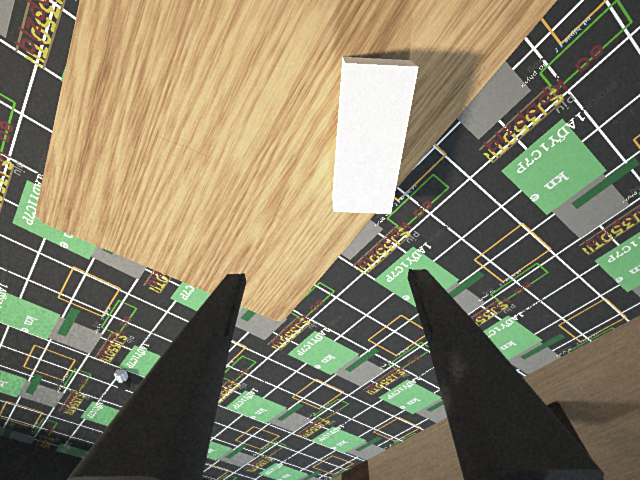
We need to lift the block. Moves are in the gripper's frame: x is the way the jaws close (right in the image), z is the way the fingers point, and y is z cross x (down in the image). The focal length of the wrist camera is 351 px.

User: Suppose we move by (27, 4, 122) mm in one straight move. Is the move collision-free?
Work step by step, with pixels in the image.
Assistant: Path of the gripper's tip: (326, 275) to (360, 171)
Height above the table: 150 mm to 28 mm
Nothing is in the way.
Answer: Yes
